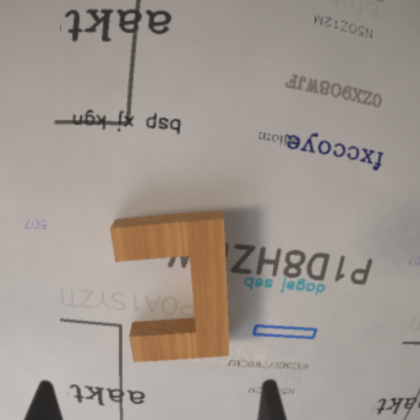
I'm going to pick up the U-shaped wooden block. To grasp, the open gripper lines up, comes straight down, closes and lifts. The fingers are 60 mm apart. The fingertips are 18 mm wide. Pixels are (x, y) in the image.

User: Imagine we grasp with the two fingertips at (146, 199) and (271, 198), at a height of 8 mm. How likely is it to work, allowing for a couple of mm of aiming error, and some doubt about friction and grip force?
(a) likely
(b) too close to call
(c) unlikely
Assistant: c
